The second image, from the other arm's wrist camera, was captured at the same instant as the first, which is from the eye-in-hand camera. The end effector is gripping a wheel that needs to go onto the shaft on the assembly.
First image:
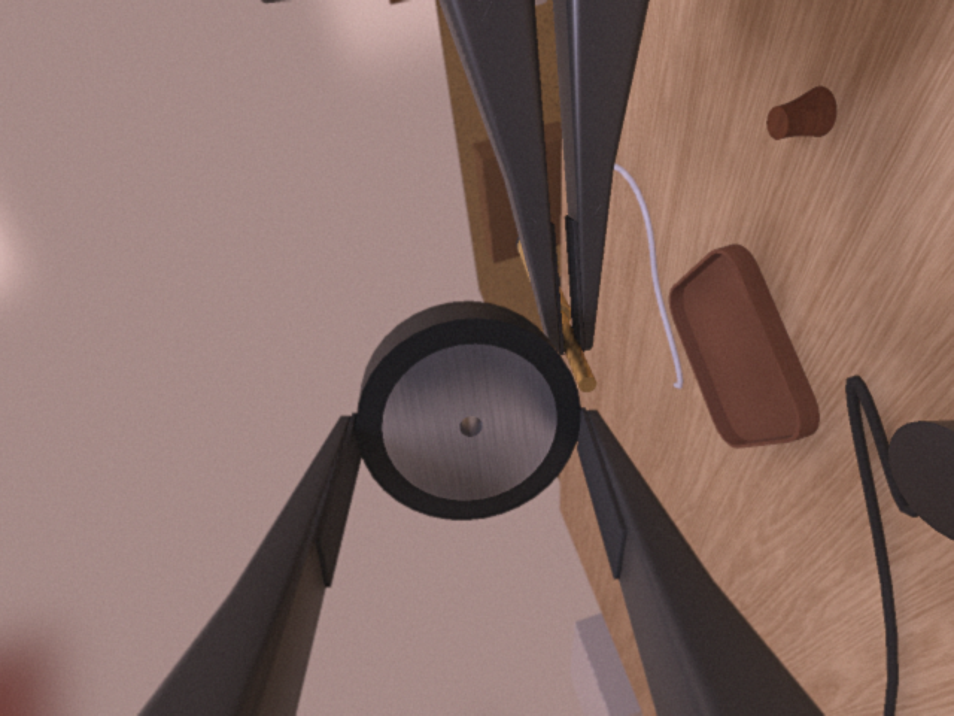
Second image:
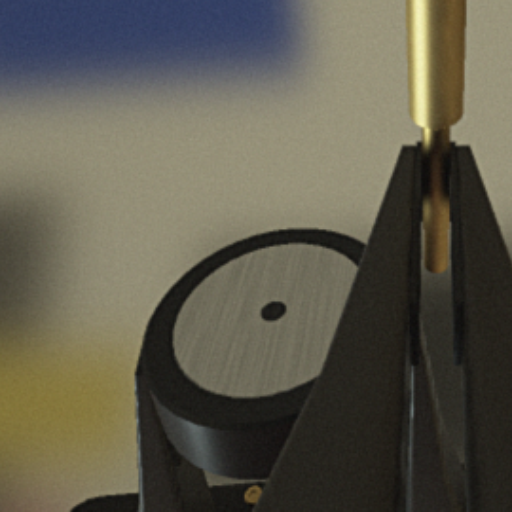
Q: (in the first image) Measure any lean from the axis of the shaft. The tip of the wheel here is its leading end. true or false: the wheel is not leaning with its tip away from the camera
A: false
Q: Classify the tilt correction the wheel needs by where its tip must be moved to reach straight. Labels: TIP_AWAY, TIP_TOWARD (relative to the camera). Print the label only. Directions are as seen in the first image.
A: TIP_TOWARD
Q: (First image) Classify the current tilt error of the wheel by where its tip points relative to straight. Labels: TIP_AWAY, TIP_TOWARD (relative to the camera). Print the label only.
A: TIP_AWAY
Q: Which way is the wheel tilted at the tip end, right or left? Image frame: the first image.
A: Left
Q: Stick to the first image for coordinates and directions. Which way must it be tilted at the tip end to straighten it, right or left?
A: right
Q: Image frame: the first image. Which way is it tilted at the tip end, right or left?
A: left
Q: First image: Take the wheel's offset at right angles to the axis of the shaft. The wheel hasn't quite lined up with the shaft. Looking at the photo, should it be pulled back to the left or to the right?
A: It should be pulled back to the right.
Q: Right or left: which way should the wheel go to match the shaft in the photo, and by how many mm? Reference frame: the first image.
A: Right, 30 mm
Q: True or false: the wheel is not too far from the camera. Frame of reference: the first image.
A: True
